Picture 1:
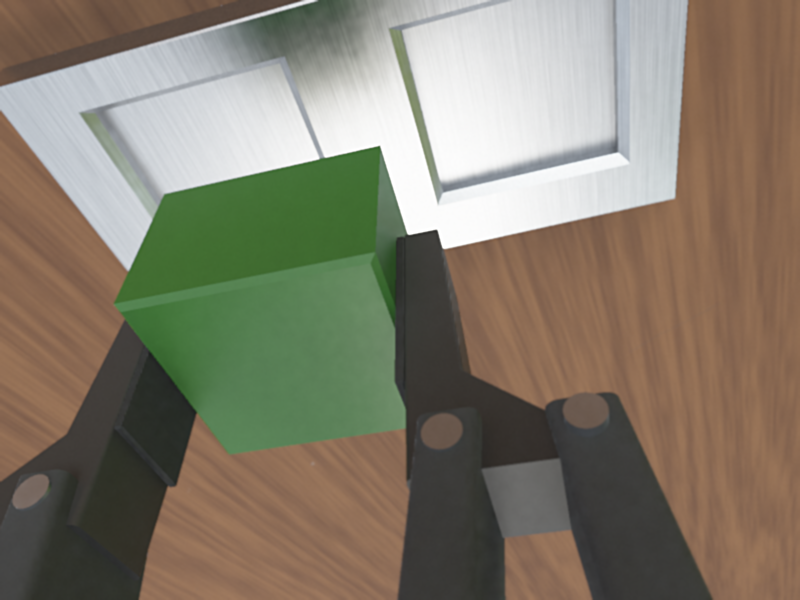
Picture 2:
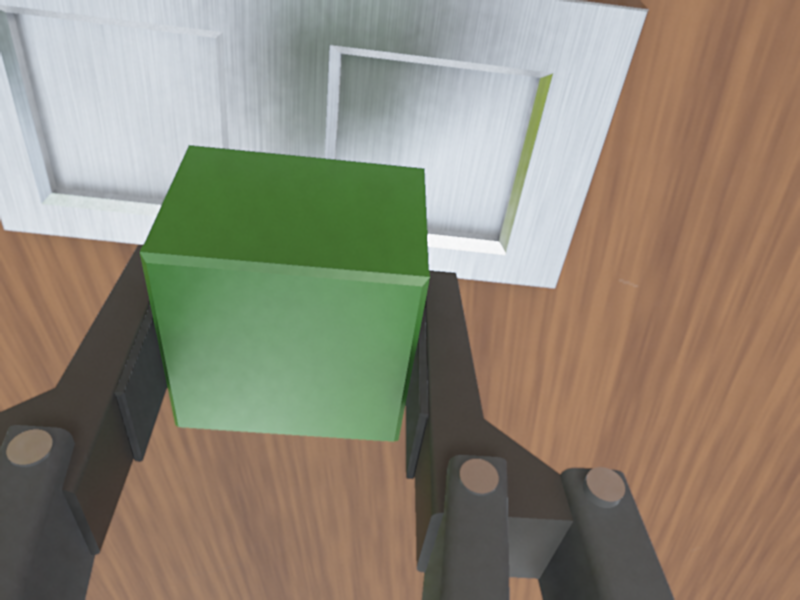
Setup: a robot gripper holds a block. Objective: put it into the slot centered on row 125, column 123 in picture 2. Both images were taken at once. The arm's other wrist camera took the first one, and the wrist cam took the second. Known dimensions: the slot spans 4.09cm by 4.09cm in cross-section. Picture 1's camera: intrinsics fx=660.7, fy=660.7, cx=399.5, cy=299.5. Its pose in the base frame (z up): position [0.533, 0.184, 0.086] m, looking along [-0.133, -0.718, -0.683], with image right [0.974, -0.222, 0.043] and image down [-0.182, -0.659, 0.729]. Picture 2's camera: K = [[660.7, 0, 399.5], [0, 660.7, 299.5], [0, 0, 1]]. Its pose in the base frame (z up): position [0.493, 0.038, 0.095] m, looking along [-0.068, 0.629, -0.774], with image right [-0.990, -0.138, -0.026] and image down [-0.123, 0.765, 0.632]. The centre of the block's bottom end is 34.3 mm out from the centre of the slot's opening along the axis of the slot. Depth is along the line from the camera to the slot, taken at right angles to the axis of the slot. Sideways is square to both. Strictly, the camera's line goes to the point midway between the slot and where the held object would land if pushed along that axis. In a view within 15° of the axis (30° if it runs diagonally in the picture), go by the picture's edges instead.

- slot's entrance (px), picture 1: (520, 101)
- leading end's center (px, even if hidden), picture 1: (309, 253)
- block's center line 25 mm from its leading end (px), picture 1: (292, 356)
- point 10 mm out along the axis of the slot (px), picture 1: (528, 128)
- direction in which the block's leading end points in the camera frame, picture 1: [0.00, -0.69, 0.73]
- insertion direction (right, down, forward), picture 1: [-0.04, -0.73, 0.68]
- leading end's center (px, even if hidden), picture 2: (307, 244)
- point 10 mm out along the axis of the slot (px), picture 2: (106, 147)
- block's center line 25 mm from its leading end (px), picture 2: (289, 347)
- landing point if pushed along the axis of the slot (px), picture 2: (328, 155)
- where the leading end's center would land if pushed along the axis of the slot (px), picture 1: (317, 145)
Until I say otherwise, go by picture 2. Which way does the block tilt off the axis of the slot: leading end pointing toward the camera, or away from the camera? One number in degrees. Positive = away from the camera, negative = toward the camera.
-3
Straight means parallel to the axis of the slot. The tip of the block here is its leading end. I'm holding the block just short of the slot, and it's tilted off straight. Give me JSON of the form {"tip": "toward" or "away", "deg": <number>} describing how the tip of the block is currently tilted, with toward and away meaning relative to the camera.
{"tip": "toward", "deg": 3}
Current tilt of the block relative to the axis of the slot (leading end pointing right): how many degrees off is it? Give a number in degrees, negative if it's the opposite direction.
-3
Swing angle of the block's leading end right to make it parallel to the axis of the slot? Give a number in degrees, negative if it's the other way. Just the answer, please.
3
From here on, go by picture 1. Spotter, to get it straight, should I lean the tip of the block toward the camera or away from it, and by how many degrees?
Toward the camera, 4°
